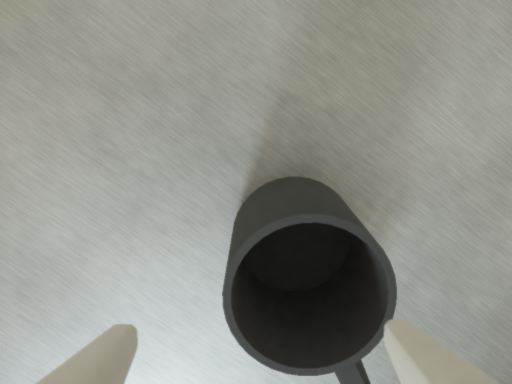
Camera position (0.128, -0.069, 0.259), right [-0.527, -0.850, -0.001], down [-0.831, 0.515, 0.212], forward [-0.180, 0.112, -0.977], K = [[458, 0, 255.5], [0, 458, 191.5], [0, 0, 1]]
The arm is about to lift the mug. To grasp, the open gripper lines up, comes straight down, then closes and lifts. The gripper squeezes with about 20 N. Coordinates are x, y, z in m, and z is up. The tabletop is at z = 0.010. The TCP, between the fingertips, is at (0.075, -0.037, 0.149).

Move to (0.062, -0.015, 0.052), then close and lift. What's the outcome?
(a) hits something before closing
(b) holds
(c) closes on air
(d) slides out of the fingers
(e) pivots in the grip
b

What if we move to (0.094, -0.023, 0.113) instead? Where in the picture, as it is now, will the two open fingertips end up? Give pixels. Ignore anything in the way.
(97, 257) and (291, 253)

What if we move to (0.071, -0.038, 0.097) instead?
(180, 270) and (353, 267)

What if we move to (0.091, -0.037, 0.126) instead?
(125, 255) and (337, 251)

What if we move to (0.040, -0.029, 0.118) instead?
(199, 378) and (387, 375)

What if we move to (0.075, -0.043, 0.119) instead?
(176, 279) and (375, 275)

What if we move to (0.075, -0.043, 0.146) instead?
(159, 319) and (401, 315)

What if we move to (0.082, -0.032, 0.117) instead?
(138, 276) and (335, 272)
